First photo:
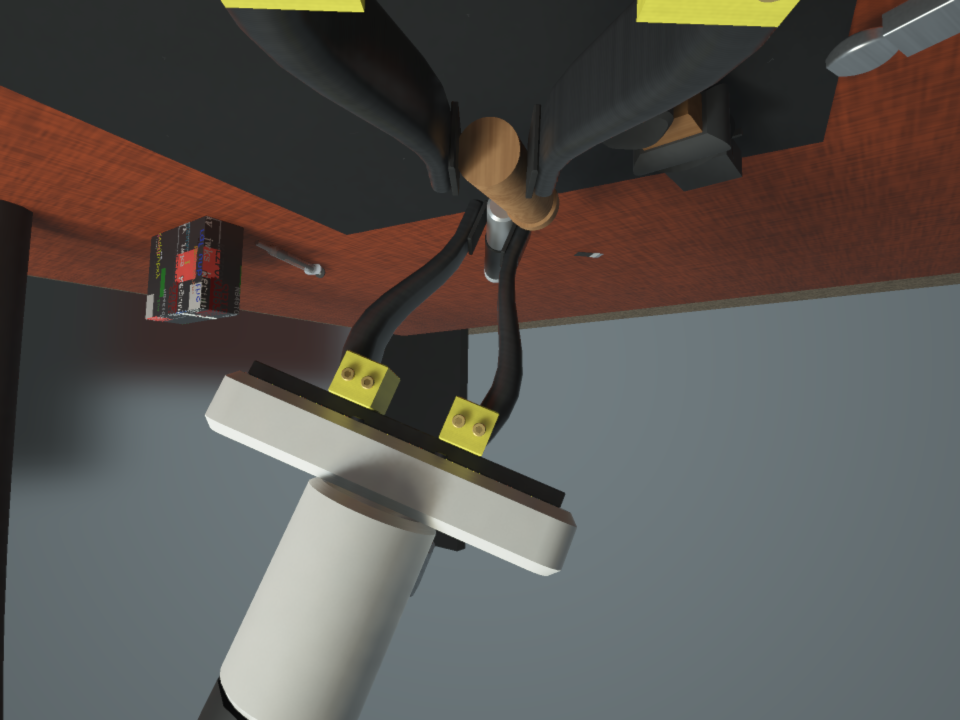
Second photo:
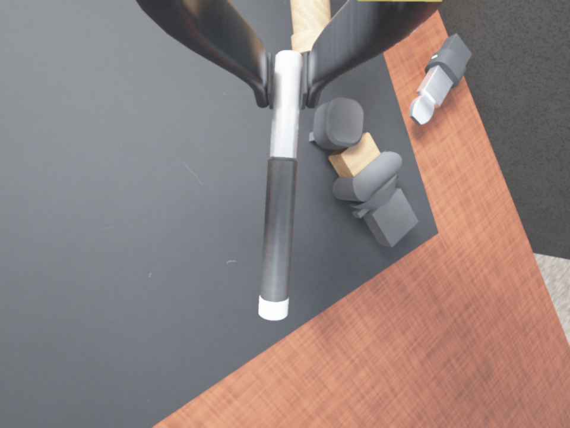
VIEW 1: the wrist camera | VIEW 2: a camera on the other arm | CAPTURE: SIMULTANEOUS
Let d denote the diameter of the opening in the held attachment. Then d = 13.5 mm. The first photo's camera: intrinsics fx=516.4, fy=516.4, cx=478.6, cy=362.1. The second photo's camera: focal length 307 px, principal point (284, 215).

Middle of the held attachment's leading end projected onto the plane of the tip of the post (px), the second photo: (313, 59)
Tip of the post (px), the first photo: (502, 205)
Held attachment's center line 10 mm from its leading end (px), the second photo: (312, 28)
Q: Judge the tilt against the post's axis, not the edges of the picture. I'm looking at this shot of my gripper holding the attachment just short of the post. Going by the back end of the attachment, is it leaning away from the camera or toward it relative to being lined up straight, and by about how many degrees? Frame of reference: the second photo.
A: Toward the camera, 14°
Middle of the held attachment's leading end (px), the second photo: (314, 53)
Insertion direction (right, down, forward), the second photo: [-0.07, 0.99, 0.13]
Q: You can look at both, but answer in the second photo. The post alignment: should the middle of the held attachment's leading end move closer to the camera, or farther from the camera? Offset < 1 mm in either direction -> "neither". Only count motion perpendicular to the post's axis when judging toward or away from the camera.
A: Closer
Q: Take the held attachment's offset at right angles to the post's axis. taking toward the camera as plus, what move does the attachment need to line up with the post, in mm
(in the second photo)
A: +4.3 mm
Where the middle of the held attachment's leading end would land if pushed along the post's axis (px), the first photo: (533, 207)
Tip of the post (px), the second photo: (289, 54)
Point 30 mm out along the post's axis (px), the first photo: (506, 175)
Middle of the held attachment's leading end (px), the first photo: (534, 204)
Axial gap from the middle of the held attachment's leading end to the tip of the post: 3.0 mm
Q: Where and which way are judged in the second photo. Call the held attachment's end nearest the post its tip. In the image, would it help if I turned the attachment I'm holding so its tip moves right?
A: No
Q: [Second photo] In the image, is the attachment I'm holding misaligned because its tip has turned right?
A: Yes
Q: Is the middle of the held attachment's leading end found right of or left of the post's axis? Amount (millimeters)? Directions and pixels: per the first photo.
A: 11.9 mm right
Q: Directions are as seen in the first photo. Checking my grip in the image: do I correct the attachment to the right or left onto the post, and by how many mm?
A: Left, 11.9 mm
